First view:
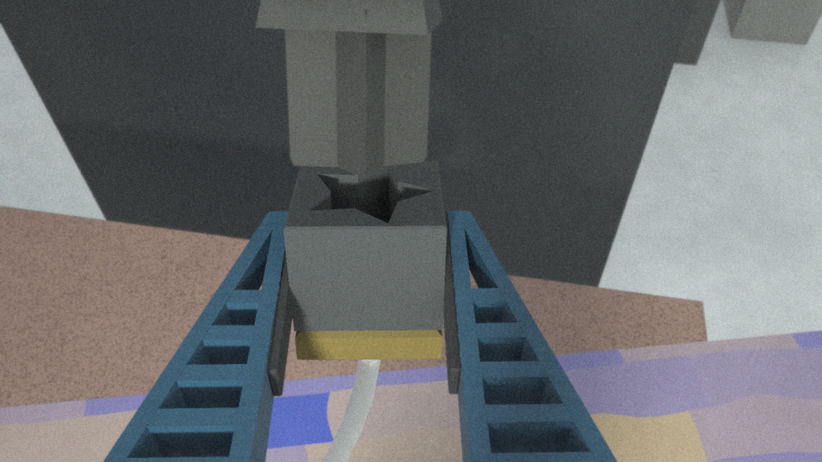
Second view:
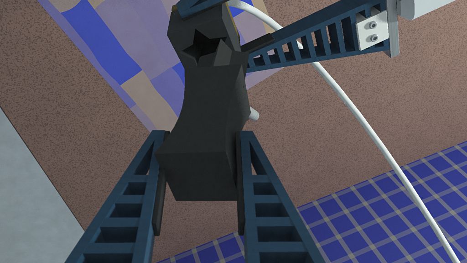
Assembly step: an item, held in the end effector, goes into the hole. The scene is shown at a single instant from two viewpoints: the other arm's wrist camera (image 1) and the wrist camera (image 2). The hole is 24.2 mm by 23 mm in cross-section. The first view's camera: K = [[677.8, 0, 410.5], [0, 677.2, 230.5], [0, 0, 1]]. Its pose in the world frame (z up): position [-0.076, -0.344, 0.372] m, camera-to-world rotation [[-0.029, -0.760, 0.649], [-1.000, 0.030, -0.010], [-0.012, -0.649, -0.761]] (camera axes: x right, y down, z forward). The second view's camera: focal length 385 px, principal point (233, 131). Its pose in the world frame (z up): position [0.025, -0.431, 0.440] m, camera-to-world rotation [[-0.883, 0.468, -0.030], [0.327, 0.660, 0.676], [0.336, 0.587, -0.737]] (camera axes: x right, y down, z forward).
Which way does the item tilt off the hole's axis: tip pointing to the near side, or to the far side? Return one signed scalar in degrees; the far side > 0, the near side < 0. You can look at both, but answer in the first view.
-9
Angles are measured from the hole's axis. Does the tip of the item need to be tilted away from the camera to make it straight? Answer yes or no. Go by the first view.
yes
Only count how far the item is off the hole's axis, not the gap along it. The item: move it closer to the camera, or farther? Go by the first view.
Farther
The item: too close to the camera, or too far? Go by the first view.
Too close
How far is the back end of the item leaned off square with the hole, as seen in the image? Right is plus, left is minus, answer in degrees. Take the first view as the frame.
2°
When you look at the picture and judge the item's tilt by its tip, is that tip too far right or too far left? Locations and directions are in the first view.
The tip is too far left.
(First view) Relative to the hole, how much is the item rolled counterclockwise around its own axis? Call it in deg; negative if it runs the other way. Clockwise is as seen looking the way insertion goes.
-9
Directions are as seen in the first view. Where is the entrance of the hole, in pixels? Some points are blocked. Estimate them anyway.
(367, 191)
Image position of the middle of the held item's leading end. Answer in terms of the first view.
(357, 158)
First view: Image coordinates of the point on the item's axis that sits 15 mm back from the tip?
(357, 67)
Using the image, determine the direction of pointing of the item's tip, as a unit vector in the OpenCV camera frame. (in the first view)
[-0.03, 0.92, 0.38]
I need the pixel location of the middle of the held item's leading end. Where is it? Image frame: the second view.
(226, 60)
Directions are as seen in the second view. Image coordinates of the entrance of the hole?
(205, 51)
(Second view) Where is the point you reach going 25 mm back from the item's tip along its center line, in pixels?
(217, 96)
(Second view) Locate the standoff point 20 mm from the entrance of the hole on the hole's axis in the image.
(204, 76)
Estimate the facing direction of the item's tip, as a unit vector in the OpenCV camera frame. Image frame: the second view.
[0.12, -0.70, 0.70]
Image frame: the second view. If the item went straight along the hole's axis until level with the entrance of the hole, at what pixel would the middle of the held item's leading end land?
(225, 47)
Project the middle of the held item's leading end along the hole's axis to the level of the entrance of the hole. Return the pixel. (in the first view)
(359, 216)
